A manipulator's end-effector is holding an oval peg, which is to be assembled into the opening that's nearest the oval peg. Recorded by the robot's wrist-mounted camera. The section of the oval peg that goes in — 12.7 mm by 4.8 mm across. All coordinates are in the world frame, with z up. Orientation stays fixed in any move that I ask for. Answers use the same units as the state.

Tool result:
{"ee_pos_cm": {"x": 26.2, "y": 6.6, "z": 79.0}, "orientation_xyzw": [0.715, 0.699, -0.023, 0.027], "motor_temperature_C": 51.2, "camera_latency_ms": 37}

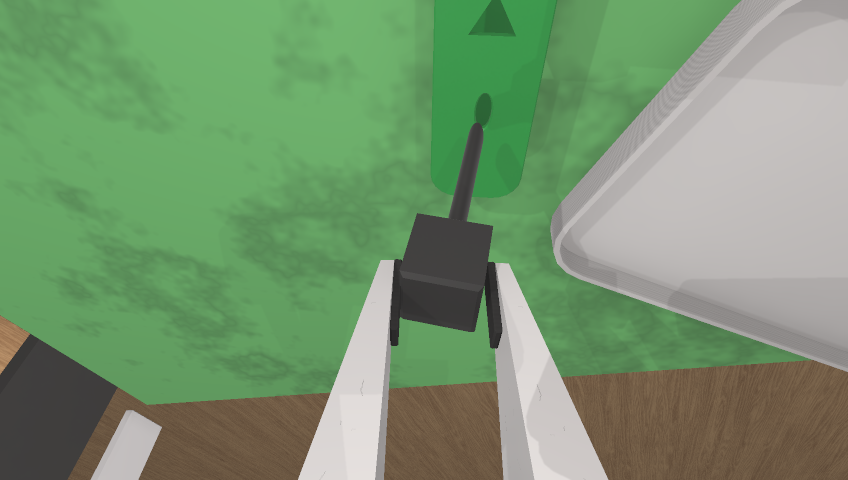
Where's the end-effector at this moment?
{"x": 26.2, "y": 6.6, "z": 79.0}

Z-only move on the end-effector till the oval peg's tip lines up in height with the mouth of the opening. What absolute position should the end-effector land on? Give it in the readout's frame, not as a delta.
{"x": 26.2, "y": 6.6, "z": 77.8}
